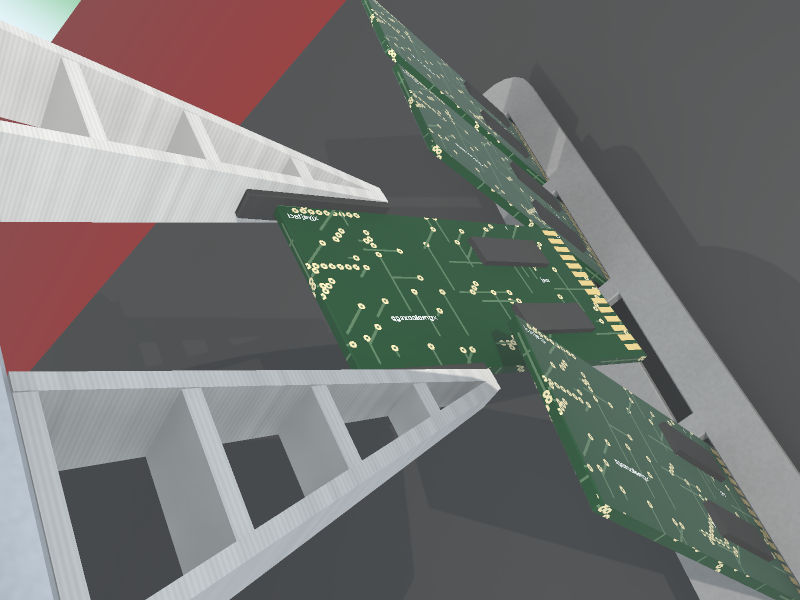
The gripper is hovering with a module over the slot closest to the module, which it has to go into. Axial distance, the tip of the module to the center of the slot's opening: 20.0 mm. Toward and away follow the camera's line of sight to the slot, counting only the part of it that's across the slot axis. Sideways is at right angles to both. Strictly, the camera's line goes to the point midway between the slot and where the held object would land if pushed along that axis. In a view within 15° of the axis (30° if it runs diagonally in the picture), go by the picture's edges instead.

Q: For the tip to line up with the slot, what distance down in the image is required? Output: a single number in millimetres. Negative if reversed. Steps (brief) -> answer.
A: Tip at x=595, y=292, slot at x=644, y=353
Gap along the axis ≈ 20.0 mm
Pushed straight in, it lands at x=654, y=337
Its miss has a component of 19.0 px up in the image
Scale that way ≈ 5.42 px/mm
Offset = 19.0 / 5.42 = 3.5 mm
So: 3.5
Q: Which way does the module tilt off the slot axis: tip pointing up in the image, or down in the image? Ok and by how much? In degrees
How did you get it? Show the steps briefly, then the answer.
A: Tip at x=595, y=292
50 mm back along its center line: x=364, y=289
If it were straight, that would be at x=395, y=137
The difference has a component of 137.7 px down in the image
At about 7.41 px/mm, that's 137.7 / 7.41 = 18.6 mm
Its back end leans asin(18.6 / 50) = 22° that way, so its tip points up in the image
So: up, 22 deg
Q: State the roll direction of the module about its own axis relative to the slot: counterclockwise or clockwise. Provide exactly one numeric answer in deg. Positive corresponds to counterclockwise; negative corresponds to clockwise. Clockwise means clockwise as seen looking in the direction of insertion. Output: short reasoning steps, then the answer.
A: Across its tip, its midline runs from x=551, y=231 to x=644, y=358
Matched to the slot, that would run from x=550, y=233 to x=646, y=357
So it's rolled about 2° clockwise
So: -2
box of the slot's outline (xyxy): [604, 293, 691, 423]
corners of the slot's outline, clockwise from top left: x=604, y=303, x=618, y=293, x=691, y=412, x=675, y=423
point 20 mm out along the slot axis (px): x=585, y=310
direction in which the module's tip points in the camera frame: [0.77, 0.00, 0.64]
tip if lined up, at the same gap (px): x=585, y=310
